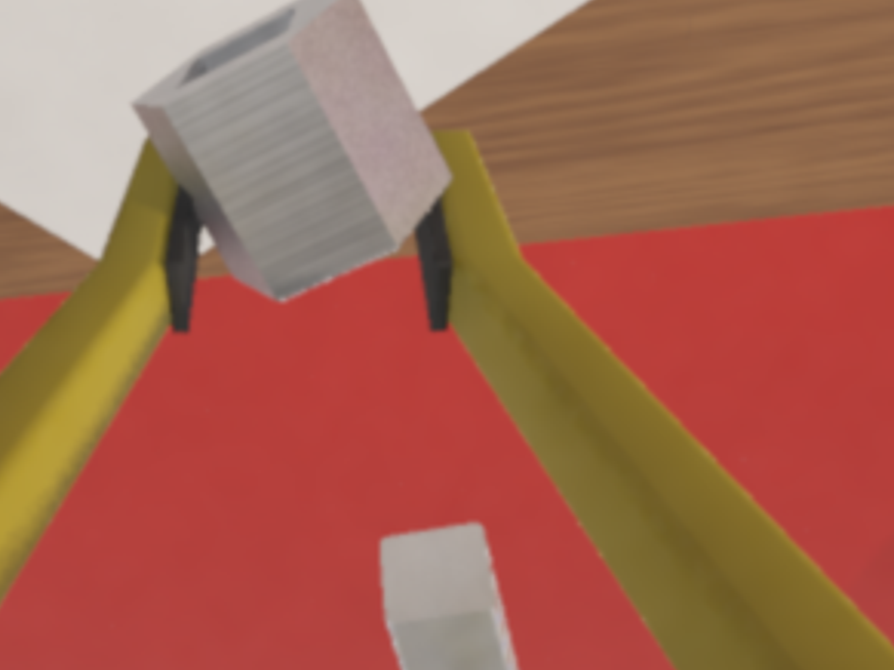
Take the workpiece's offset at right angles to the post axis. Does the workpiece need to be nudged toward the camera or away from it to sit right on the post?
Toward it
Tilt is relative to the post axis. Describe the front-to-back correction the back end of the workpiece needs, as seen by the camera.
Leaning toward the camera
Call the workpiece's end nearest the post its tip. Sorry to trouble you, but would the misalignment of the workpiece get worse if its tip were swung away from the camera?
No
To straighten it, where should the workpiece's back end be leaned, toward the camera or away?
It should be leaned toward the camera.
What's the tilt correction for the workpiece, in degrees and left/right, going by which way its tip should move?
13° left
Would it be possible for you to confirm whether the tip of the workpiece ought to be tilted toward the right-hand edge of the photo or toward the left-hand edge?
It ought to be tilted toward the left-hand edge.
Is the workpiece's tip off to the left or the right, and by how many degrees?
The right, 13°
